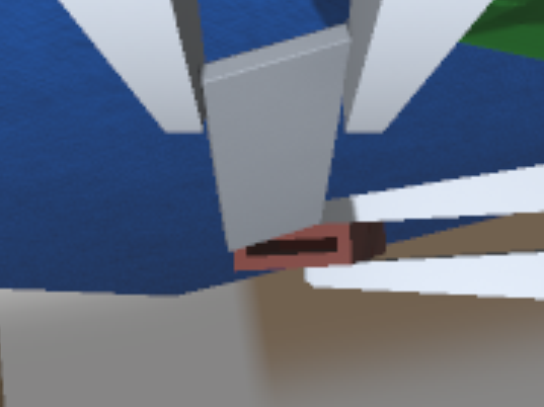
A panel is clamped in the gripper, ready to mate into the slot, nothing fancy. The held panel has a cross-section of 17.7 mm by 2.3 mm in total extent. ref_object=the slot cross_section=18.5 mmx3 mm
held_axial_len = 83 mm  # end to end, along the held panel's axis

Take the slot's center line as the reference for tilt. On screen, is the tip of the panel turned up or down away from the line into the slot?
down
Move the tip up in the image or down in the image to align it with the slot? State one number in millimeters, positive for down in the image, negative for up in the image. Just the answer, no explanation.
+3.2
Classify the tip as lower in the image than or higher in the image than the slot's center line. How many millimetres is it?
higher, 3.2 mm
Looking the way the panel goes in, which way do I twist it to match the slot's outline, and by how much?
Clockwise, 16°
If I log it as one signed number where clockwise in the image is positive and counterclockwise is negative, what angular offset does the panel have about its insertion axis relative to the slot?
-16°
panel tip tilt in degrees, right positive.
-12
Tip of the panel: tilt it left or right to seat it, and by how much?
Right by 12°
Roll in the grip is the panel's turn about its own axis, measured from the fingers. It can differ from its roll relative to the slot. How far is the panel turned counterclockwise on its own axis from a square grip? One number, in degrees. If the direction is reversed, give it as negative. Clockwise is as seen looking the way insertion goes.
+18
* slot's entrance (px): (291, 247)
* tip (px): (273, 232)
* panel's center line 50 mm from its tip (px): (274, 145)
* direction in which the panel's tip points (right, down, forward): [-0.02, 0.36, 0.93]
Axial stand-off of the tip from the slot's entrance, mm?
Can't tell exactly when looking along the axis: about 9 to 31 mm. A look from the side would help.
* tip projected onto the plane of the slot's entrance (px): (288, 230)
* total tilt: 19°
